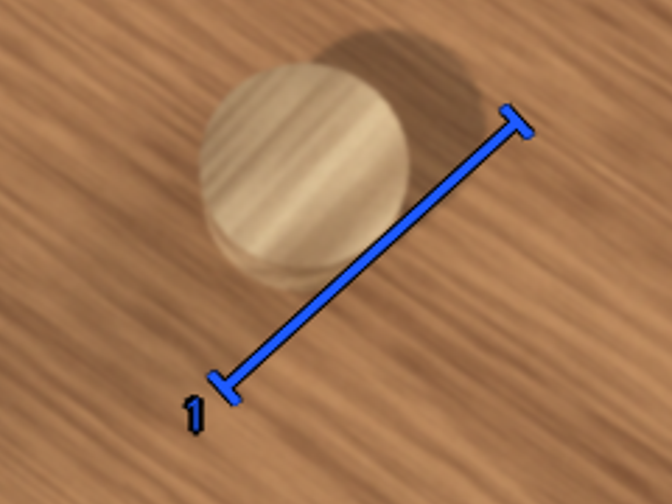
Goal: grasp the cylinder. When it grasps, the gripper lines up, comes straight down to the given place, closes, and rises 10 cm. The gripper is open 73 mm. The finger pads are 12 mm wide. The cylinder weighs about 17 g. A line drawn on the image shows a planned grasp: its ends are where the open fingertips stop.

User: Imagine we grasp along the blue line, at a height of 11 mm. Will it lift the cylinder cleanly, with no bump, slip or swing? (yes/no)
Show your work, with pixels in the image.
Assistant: Open fingertips: (224, 388) and (516, 121)
Way in: clear.
The fingers overlap it by 14 mm from their tips.
They meet a corner or a slope.
That's too steep for friction to hold.
Answer: no
